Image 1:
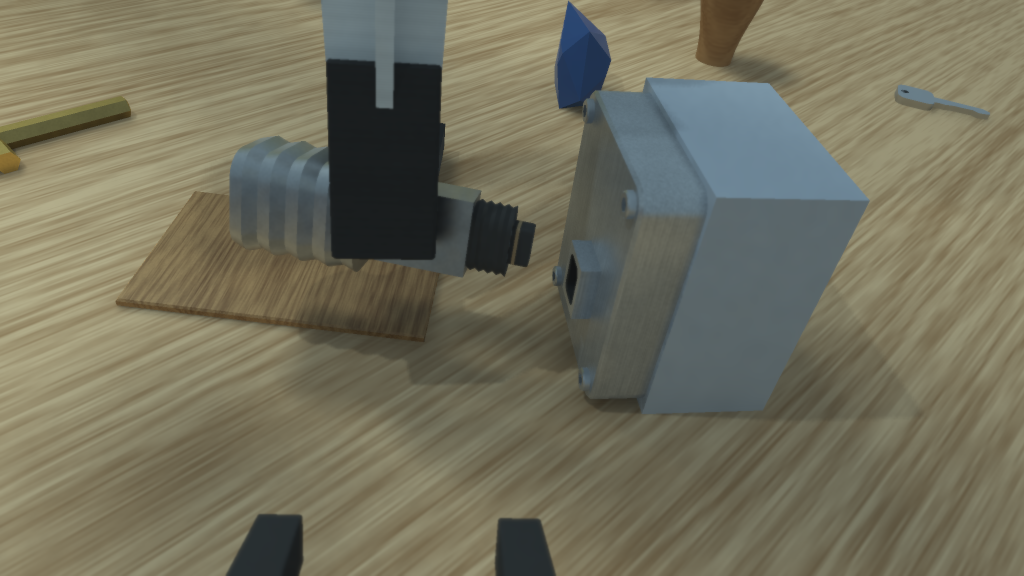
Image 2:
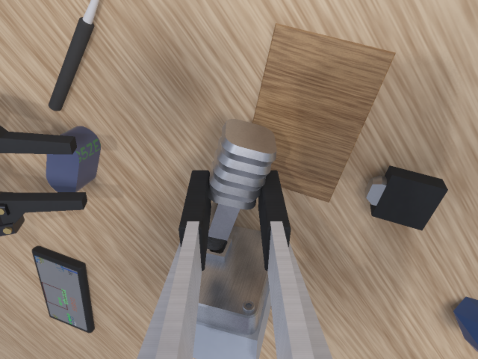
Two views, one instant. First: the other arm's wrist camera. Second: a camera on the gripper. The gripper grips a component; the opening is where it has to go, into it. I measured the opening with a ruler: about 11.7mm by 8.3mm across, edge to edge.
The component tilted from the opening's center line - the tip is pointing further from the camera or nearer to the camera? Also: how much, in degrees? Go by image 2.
further, 6.8 degrees

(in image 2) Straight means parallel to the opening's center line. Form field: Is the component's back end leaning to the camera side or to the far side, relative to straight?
The back end leans 6.8° to the camera side.

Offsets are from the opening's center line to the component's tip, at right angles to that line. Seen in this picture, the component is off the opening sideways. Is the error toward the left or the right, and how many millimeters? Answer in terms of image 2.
Toward the left, 4.1 mm

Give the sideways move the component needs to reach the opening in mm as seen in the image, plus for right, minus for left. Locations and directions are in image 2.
+4.1 mm

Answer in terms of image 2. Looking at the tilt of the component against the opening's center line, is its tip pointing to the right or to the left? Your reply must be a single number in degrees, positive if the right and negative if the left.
-15.7

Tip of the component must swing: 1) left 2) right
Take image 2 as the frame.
2

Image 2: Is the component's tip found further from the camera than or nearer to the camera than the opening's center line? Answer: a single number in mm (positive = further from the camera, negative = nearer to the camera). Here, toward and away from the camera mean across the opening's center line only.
-10.6

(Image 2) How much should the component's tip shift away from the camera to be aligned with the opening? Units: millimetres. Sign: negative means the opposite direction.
10.6

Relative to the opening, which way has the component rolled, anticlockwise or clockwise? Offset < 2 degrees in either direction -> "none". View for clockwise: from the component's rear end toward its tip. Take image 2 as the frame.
anticlockwise

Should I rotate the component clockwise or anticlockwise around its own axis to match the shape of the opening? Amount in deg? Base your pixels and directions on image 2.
clockwise, 16.4 degrees
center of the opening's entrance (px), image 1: (571, 279)
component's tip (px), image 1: (531, 245)
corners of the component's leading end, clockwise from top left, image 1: (536, 223), (529, 258), (527, 267), (533, 231)
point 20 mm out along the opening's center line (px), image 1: (497, 279)
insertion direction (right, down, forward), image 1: [0.99, 0.00, 0.16]
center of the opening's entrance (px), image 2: (218, 245)
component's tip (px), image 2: (211, 243)
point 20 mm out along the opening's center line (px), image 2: (217, 220)
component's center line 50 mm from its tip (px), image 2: (235, 176)
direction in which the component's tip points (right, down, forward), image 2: [-0.28, 0.77, 0.57]
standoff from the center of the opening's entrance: 12.2 mm
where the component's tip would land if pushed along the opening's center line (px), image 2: (212, 258)
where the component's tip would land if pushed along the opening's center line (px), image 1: (578, 246)

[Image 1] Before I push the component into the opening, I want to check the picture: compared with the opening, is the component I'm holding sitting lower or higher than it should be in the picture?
higher

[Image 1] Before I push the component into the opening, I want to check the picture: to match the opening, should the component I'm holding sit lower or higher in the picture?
lower
